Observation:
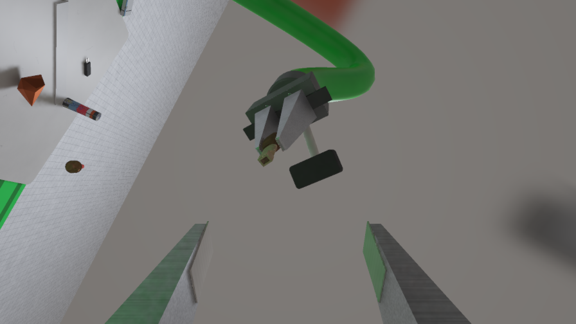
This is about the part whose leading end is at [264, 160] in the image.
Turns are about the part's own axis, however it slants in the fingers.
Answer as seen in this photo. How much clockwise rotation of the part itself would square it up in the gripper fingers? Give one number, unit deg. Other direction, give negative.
8
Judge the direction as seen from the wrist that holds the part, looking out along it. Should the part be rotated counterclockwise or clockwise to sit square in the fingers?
counterclockwise
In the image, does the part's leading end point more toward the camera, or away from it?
toward
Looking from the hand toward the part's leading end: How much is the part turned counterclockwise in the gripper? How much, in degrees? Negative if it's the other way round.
-8
